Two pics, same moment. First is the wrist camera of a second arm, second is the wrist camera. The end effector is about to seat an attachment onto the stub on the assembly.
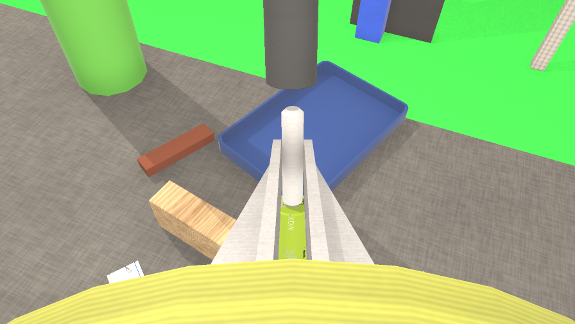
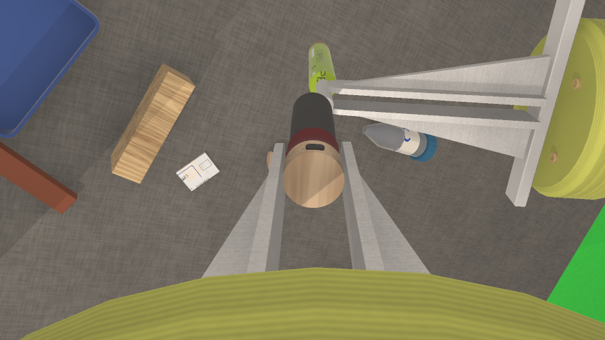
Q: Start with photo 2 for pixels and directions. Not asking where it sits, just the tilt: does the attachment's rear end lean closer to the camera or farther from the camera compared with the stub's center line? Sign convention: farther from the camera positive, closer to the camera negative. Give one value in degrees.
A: 0
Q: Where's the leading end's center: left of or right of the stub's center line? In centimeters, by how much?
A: Left, 0.6 cm
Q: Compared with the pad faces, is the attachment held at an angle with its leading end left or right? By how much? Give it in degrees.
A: 0°
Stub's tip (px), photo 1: (292, 108)
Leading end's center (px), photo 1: (291, 81)
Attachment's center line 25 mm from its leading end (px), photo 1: (290, 3)
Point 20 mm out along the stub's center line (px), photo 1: (292, 47)
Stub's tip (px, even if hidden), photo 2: (325, 106)
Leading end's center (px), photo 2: (312, 111)
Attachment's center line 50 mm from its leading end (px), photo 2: (313, 157)
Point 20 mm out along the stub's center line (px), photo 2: (327, 120)
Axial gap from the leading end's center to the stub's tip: 0.7 cm
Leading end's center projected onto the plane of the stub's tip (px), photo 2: (312, 106)
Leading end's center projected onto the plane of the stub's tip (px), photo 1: (291, 102)
